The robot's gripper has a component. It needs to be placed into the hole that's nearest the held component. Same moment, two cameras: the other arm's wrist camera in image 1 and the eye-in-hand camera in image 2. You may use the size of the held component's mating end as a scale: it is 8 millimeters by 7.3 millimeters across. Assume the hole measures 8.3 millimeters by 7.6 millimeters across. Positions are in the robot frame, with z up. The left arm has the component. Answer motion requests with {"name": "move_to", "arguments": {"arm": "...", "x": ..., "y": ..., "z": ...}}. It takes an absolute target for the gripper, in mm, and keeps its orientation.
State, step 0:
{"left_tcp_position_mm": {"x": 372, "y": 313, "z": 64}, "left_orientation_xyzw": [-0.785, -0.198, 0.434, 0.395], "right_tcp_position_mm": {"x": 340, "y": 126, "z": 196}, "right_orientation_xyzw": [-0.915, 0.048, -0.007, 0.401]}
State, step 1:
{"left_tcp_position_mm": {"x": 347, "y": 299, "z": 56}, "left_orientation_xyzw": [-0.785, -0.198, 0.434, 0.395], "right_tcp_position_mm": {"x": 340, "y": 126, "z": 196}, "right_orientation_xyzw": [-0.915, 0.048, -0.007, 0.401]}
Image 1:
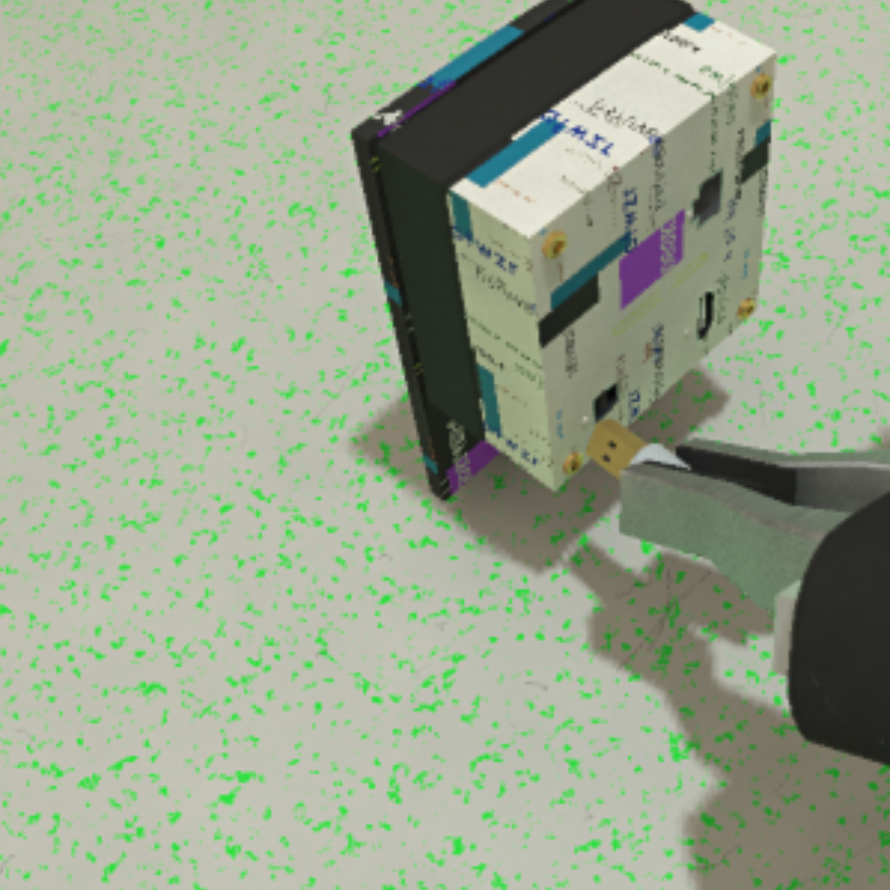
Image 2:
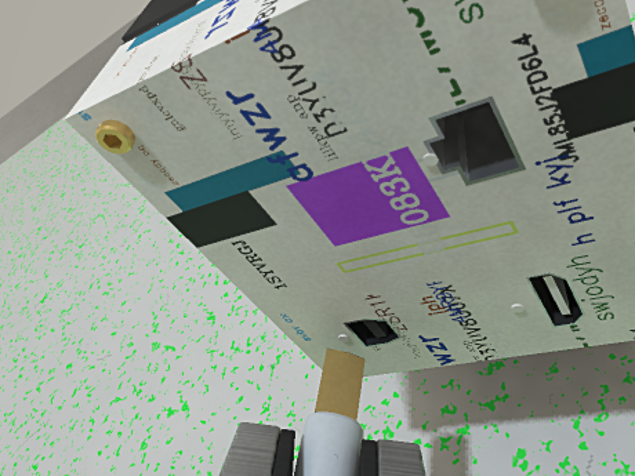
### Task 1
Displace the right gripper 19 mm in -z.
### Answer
{"name": "move_to", "arguments": {"arm": "right", "x": 340, "y": 126, "z": 177}}
